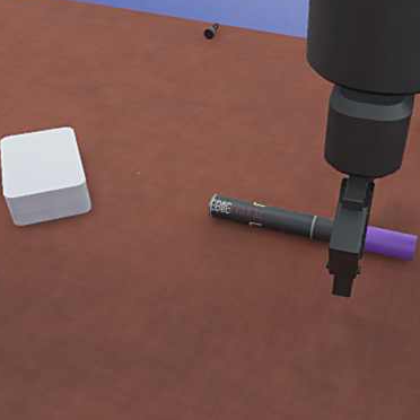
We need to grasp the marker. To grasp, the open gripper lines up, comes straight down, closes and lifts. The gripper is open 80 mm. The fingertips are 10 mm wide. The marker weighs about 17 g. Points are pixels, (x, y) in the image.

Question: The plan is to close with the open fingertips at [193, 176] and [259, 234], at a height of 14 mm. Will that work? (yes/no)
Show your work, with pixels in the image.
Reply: Way in: clear.
The fingers overlap it by 2 mm from their tips.
They meet a corner or a slope.
That's too steep for friction to hold.
Answer: no
